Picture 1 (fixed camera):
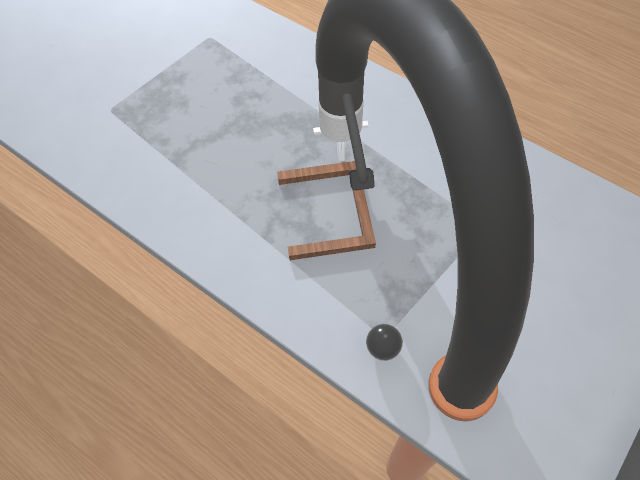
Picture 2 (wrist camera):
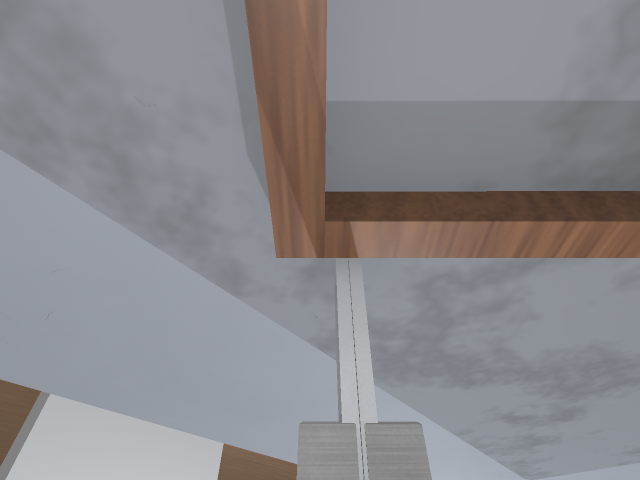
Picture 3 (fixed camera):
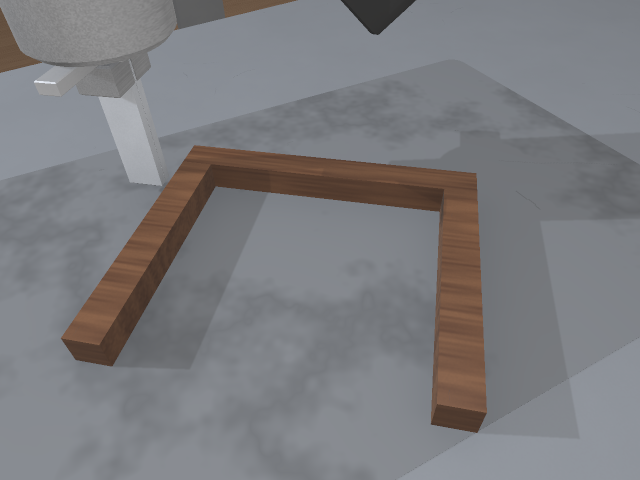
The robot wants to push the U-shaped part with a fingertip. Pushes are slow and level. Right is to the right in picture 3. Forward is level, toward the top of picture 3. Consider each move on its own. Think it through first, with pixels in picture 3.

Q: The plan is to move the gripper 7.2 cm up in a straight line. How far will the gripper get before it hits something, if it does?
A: Path of the gripper's tip: (150, 180) to (108, 54)
Height above the table: 0.6 cm to 7.8 cm
Nothing is in the way.
Answer: All the way

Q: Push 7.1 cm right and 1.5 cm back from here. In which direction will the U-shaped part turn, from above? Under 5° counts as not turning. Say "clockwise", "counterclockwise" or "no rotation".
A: Center of mass: (310, 227)
Path: (150, 180) to (276, 195)
Looking along the push, its line passes 2.3 cm left of the center of mass.
Pushing on the left turns it clockwise.
Answer: clockwise

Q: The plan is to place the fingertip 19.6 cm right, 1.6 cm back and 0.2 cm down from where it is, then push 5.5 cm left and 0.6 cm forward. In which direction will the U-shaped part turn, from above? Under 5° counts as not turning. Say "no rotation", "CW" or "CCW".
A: Center of mass: (310, 227)
Path: (512, 195) to (407, 190)
Looking along the push, its line passes 3.7 cm right of the center of mass.
Pushing on the right turns it counterclockwise.
Answer: CCW

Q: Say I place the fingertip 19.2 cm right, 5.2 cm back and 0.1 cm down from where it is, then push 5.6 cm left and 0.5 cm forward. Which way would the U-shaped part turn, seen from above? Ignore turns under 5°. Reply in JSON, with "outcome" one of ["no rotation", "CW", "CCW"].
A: Center of mass: (310, 227)
Path: (526, 241) to (407, 235)
Looking along the push, its line passes 0.1 cm left of the center of mass.
That leaves almost no lever to turn it.
Answer: {"outcome": "no rotation"}

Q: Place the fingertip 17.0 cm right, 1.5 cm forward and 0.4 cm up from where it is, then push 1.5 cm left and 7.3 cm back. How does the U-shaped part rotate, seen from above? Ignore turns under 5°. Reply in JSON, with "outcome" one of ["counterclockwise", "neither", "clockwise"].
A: Center of mass: (310, 227)
Path: (454, 154) to (452, 246)
Looking along the push, its line passes 6.8 cm left of the center of mass.
Pushing on the left turns it clockwise.
Answer: {"outcome": "clockwise"}
